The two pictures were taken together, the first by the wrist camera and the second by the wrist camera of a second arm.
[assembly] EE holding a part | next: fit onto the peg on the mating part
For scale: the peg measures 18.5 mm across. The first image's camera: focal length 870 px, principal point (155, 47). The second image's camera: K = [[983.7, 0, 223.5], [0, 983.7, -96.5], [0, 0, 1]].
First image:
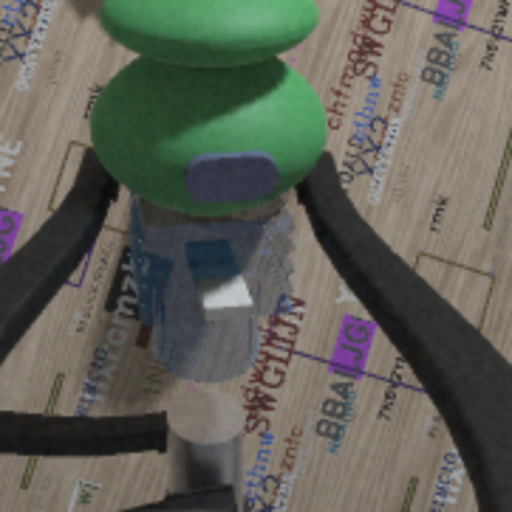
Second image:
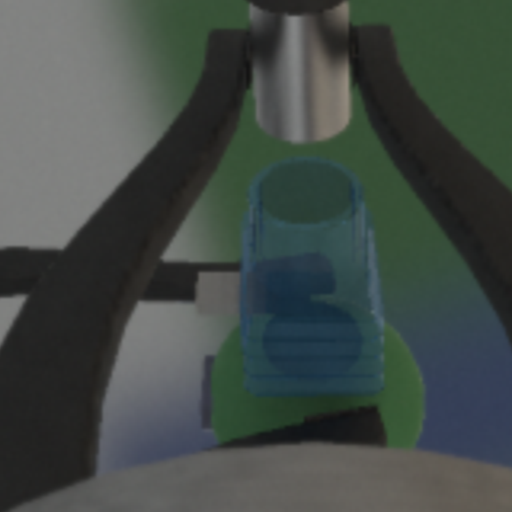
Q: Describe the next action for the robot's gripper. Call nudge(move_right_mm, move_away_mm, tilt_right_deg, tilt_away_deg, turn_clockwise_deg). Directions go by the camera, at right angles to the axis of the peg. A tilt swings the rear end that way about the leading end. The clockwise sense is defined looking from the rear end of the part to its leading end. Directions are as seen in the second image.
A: nudge(0.0, 0.0, 0, 0, 0)
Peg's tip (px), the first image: (206, 414)
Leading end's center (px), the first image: (206, 348)
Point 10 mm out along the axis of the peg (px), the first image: (206, 379)
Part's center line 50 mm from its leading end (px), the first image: (207, 150)
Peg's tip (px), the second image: (302, 114)
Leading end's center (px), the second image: (305, 191)
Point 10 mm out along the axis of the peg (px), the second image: (304, 156)
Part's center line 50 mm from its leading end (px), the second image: (313, 371)
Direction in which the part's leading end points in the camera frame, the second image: [-0.07, -0.92, -0.38]
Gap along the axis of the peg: 18.7 mm
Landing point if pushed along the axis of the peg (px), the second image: (302, 114)
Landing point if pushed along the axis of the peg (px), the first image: (206, 414)

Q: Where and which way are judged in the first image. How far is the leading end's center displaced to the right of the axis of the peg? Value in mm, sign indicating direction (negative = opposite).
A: 0.0
